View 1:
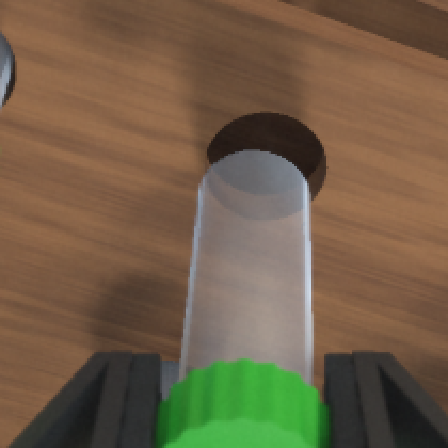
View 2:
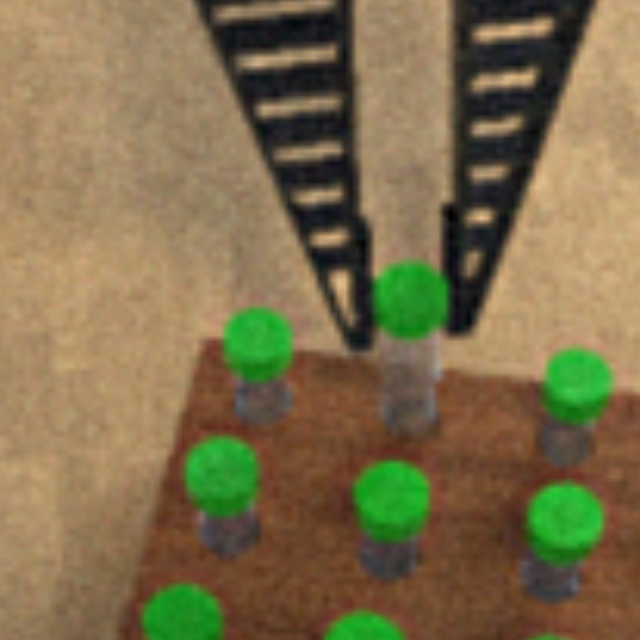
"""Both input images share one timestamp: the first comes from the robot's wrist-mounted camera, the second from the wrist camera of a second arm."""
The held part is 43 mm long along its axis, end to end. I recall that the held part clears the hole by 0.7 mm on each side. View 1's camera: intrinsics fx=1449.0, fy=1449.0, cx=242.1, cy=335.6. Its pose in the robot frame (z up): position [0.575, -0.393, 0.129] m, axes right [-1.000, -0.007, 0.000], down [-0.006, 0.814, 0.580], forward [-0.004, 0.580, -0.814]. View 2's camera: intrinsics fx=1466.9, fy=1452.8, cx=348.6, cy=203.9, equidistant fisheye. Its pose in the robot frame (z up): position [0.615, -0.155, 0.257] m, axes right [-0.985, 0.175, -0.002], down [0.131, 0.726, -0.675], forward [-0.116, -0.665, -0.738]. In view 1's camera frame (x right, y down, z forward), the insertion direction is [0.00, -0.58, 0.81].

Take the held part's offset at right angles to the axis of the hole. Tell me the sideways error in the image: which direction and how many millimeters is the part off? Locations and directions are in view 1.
Left, 1.2 mm
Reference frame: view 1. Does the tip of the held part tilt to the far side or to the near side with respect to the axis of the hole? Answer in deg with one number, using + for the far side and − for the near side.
-1
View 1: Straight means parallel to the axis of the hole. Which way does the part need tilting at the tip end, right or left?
Left
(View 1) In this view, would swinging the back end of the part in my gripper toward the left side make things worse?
Yes
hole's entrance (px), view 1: [265, 167]
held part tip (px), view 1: [254, 194]
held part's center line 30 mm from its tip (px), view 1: [245, 383]
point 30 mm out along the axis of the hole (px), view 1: [270, 340]
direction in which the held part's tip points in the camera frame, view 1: [0.03, -0.60, 0.80]
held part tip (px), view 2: [408, 413]
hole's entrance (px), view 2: [413, 422]
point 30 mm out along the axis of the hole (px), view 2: [417, 337]
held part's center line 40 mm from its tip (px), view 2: [409, 298]
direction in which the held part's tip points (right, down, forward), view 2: [0.03, 0.66, 0.75]
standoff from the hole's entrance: 4.5 mm
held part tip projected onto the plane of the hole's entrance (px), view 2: [408, 425]
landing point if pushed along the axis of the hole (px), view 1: [253, 172]
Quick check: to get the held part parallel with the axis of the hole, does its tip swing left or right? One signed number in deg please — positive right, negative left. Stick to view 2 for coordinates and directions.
-1
